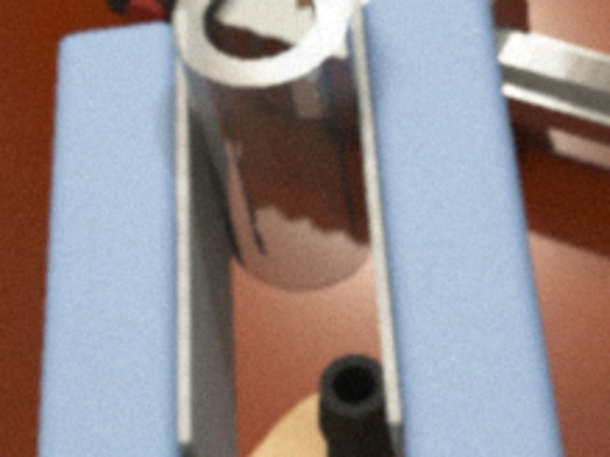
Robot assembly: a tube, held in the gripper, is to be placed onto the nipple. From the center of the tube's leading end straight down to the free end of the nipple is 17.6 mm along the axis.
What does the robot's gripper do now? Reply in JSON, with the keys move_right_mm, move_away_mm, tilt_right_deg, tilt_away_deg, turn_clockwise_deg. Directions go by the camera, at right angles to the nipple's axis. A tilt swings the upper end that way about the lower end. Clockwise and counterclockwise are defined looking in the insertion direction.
{"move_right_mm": 1.2, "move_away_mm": -4.8, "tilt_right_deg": -1, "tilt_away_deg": 0, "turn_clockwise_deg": 0}
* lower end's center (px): x=304, y=227
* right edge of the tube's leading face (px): x=380, y=211
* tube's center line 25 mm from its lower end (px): x=261, y=27
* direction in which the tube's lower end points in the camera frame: [0.19, 0.66, 0.73]
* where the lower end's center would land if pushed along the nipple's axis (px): x=330, y=341
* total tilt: 0.6°
